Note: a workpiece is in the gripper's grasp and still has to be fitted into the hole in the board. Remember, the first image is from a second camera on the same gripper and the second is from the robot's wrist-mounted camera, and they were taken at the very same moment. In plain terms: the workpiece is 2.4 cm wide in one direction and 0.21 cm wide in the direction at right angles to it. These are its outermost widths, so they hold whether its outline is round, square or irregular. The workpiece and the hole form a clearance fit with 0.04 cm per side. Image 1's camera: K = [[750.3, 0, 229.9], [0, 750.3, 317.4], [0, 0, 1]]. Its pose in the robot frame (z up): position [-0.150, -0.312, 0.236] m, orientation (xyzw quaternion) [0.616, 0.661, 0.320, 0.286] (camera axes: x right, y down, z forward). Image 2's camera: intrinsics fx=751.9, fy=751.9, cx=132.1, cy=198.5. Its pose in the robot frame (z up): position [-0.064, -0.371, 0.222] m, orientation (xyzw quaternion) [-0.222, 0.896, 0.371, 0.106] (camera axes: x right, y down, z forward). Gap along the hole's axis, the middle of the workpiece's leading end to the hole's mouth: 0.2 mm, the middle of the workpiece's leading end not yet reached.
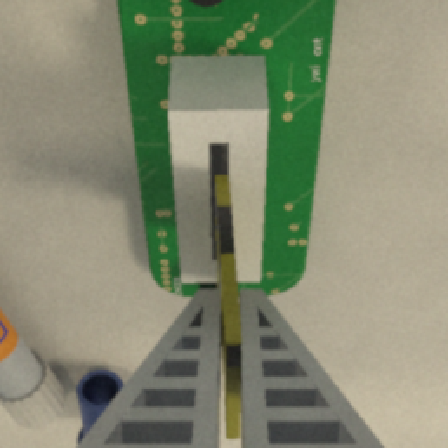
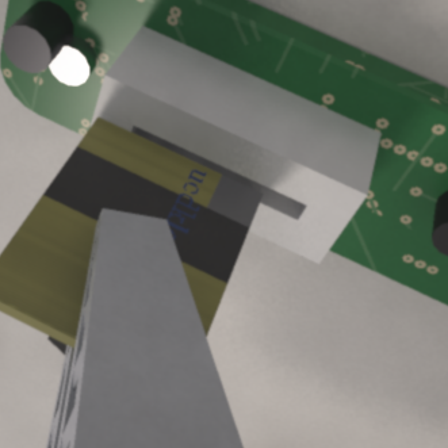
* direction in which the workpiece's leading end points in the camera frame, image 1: [-0.05, -0.78, 0.63]
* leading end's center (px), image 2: (178, 159)
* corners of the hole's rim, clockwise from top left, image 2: (133, 125), (307, 205), (297, 220), (127, 141)
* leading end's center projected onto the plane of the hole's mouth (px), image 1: (222, 230)
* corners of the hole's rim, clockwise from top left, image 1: (208, 143), (229, 142), (229, 260), (212, 260)

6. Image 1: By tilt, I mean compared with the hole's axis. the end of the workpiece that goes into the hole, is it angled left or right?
left

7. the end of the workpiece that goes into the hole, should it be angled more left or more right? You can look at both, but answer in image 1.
right
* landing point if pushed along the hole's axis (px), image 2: (178, 158)

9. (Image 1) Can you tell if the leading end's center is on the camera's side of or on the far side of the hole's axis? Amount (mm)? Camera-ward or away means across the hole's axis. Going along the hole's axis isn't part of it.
5.3 mm to the far side

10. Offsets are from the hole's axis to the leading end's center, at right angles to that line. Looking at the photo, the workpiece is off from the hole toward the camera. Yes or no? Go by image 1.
No

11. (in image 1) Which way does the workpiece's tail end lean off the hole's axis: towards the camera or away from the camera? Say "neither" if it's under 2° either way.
neither
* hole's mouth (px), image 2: (215, 172)
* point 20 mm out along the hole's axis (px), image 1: (221, 302)
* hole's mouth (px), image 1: (219, 206)
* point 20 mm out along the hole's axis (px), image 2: (166, 277)
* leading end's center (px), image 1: (222, 231)
